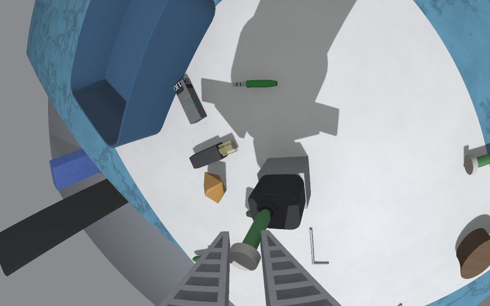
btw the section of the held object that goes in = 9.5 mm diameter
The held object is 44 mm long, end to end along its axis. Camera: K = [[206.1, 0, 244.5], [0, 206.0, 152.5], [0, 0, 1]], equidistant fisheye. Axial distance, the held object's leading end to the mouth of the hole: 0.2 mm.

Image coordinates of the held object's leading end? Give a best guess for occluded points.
(266, 212)
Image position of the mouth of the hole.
(266, 212)
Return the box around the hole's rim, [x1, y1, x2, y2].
[259, 206, 273, 217]
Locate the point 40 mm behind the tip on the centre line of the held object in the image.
(244, 256)
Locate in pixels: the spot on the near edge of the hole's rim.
(268, 207)
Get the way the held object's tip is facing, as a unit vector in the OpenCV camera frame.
[0.37, -0.40, 0.84]
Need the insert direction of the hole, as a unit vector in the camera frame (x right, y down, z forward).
[0.37, -0.40, 0.84]
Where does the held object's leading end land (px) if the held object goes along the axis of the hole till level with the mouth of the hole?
(266, 212)
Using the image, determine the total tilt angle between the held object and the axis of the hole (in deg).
0°
